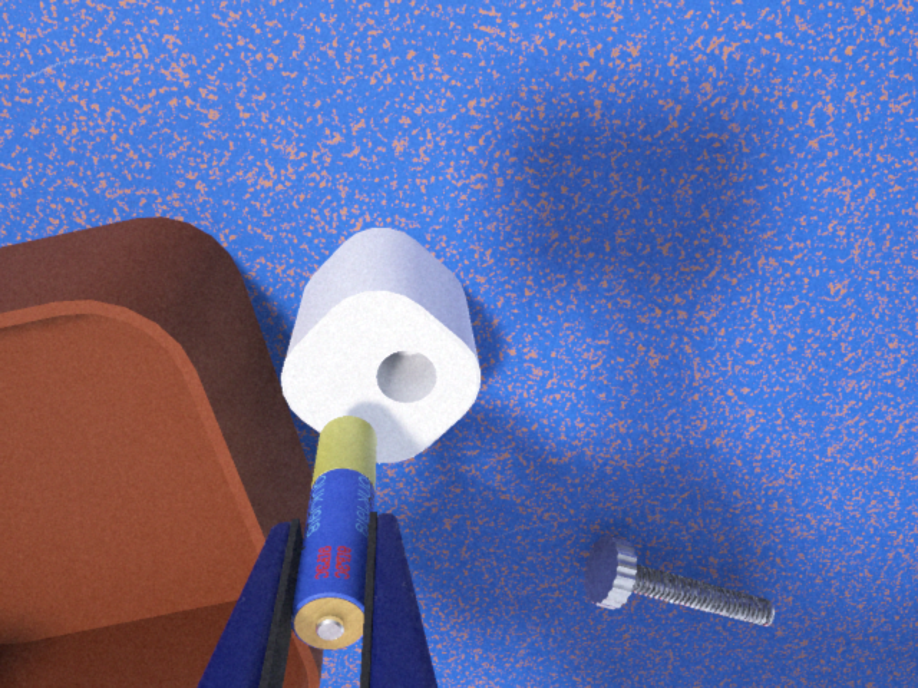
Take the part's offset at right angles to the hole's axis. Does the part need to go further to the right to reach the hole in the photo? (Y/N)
Y

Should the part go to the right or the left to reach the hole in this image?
The right

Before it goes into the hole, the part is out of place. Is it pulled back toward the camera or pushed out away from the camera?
Pushed out

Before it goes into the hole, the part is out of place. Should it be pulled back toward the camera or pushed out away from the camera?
Pulled back

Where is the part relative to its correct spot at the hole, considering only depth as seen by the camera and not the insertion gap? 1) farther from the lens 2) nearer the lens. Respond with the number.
1
